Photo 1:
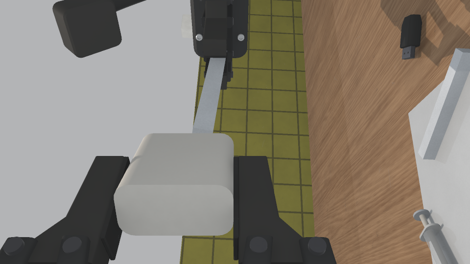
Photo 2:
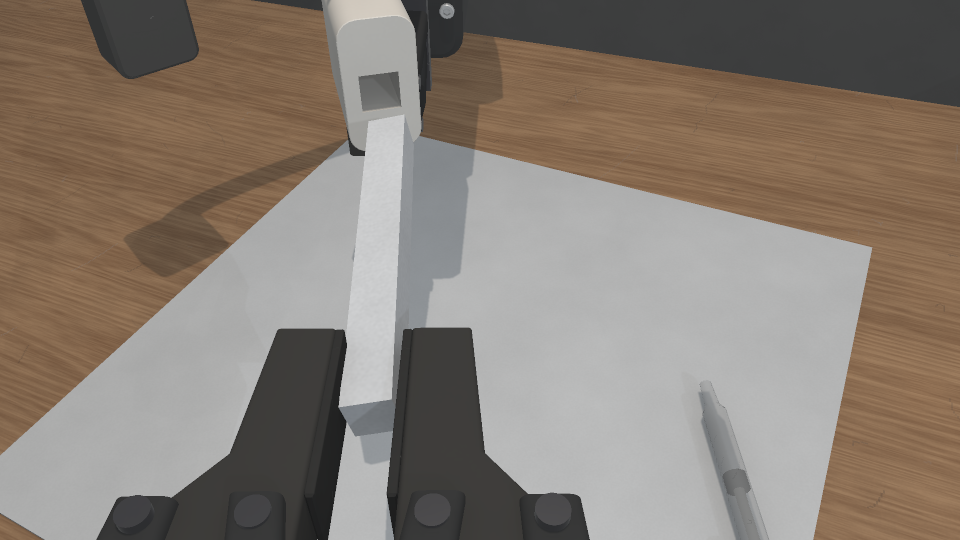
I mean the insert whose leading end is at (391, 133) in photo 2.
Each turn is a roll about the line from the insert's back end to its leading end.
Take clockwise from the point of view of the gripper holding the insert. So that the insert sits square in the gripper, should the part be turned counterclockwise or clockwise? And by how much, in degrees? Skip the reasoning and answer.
10.2° clockwise
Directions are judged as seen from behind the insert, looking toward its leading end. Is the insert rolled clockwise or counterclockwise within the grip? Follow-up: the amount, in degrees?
10.2° counterclockwise
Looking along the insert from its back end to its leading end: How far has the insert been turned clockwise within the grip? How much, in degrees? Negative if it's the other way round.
-10.2
